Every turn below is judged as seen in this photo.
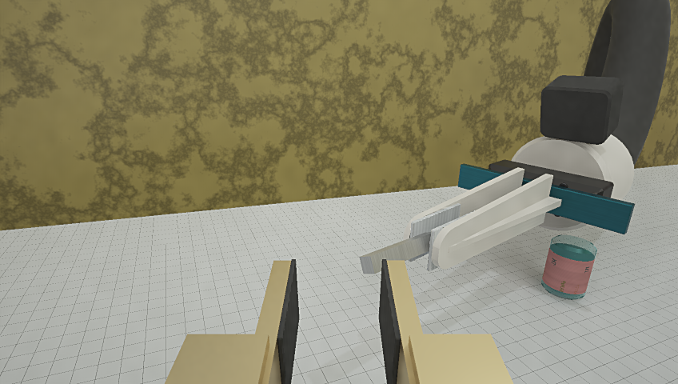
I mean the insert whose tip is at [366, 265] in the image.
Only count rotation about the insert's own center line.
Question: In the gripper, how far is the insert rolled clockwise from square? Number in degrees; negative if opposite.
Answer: -25
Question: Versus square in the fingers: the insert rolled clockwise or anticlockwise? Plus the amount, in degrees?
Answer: 25° anticlockwise
